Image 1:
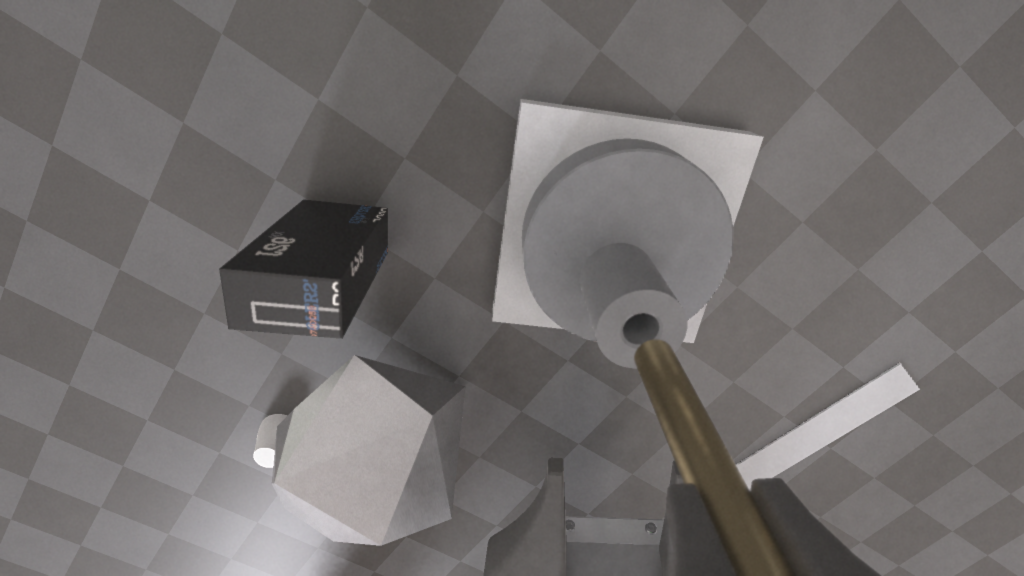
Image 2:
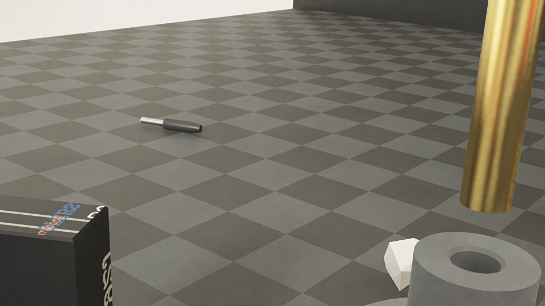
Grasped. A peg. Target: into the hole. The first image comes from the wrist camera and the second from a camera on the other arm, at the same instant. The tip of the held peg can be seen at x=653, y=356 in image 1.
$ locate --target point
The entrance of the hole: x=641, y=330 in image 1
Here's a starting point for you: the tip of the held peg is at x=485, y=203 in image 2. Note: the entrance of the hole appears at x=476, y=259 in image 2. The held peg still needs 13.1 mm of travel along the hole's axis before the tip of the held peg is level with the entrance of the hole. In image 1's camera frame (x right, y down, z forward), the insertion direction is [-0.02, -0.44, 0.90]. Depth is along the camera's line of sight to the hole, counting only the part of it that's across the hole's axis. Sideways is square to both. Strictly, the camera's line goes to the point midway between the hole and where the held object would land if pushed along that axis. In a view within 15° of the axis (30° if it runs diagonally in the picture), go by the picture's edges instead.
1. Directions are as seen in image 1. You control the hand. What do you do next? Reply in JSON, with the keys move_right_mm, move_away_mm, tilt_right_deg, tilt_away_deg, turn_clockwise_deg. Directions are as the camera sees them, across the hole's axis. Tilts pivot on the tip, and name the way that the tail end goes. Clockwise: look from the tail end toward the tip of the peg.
{"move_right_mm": 0.0, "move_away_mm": 0.0, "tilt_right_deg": 0, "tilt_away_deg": 0, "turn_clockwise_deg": 0}
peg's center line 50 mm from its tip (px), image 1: x=727, y=512
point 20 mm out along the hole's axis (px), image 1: x=660, y=371
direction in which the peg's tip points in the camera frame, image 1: [-0.02, -0.44, 0.90]
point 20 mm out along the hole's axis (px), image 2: x=489, y=171
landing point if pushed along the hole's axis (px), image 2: x=476, y=259
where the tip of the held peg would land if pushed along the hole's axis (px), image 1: x=641, y=330
